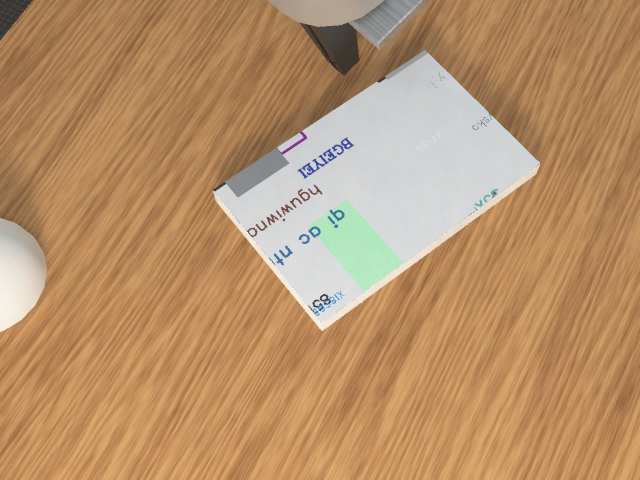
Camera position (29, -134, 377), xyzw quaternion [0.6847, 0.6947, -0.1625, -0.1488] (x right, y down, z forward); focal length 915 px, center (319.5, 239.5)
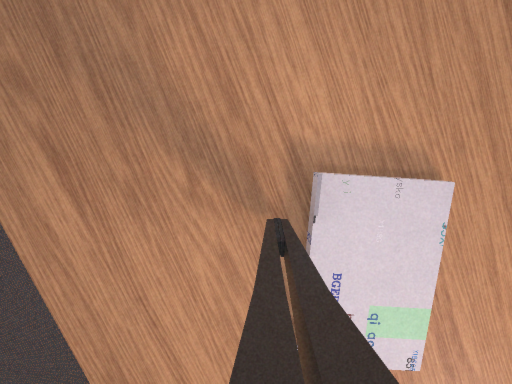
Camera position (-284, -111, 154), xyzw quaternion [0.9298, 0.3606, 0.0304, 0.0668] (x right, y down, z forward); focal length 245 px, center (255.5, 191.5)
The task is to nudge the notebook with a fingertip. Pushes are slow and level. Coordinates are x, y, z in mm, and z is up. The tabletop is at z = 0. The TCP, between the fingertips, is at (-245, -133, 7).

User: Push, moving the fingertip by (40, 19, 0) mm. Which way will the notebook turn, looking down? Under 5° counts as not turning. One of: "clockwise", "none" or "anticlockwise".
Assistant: clockwise

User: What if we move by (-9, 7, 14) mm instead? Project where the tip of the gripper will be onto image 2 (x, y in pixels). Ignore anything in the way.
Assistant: (275, 212)

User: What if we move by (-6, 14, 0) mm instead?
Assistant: (285, 201)
